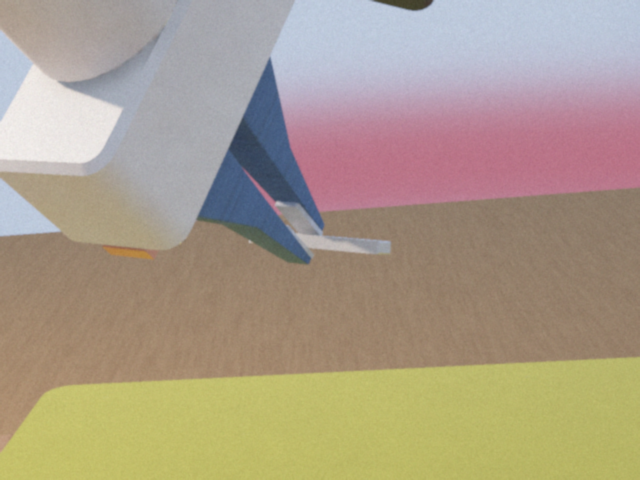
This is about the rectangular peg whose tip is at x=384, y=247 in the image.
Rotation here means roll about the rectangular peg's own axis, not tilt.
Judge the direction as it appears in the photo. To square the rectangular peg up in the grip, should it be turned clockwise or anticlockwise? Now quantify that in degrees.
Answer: 31° clockwise
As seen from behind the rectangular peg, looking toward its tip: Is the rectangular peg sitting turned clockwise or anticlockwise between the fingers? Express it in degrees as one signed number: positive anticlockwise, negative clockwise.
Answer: -31
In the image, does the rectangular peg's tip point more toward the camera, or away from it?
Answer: toward
